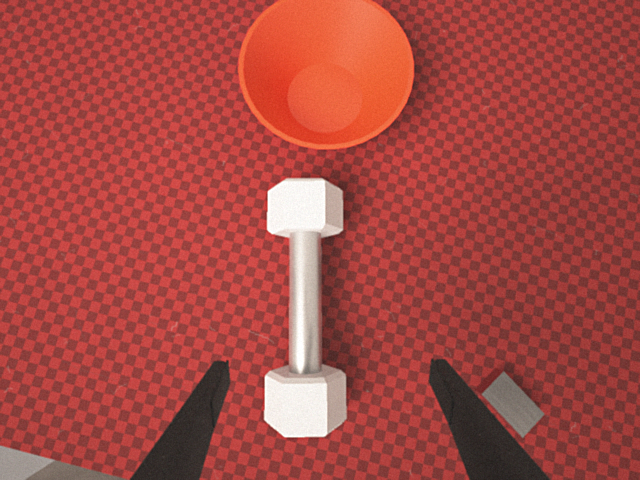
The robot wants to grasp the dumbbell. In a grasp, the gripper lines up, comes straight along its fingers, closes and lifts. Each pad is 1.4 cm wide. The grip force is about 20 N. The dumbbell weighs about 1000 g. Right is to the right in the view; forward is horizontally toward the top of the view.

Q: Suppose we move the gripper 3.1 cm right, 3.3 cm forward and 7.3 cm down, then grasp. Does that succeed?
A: No
